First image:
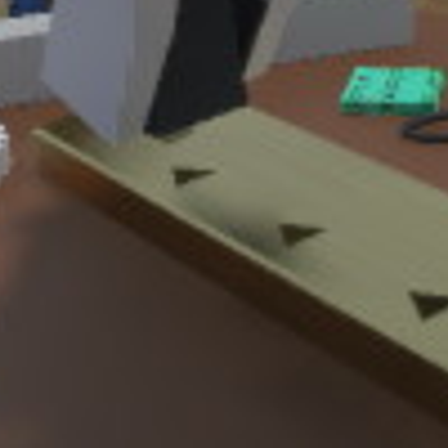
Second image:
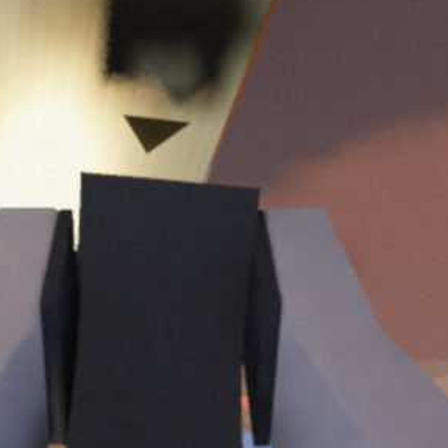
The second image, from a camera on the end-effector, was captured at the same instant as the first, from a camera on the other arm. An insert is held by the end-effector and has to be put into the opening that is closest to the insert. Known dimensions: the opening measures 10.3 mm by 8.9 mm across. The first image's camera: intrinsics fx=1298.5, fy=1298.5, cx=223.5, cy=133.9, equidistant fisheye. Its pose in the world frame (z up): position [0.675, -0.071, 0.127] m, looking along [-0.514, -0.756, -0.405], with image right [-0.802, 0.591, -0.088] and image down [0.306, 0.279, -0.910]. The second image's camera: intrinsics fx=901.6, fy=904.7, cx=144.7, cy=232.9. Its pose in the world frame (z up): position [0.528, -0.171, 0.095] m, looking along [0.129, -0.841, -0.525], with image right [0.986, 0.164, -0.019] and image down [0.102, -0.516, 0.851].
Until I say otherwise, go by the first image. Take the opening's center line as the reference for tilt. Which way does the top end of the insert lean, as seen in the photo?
Right

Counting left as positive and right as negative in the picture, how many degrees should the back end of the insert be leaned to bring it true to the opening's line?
3°

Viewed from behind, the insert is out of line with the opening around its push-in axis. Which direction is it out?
Counterclockwise

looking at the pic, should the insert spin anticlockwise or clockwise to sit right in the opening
clockwise

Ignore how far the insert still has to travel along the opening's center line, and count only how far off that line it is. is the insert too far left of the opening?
yes

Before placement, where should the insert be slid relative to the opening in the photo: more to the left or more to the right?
It should be slid more to the right.

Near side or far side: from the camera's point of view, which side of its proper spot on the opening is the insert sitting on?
Far side

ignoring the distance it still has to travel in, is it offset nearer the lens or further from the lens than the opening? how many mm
further from the lens, 1.2 mm
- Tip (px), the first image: (168, 137)
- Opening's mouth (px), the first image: (188, 175)
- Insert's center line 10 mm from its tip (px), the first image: (165, 92)
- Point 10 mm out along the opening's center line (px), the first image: (183, 131)
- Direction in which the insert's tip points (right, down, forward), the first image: [0.04, 0.91, 0.40]
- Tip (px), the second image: (163, 189)
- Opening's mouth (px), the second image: (153, 130)
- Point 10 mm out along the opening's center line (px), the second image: (152, 186)
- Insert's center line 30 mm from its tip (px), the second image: (153, 379)
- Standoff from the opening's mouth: 8.4 mm
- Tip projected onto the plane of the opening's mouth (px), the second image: (164, 143)
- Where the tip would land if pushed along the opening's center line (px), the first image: (172, 174)
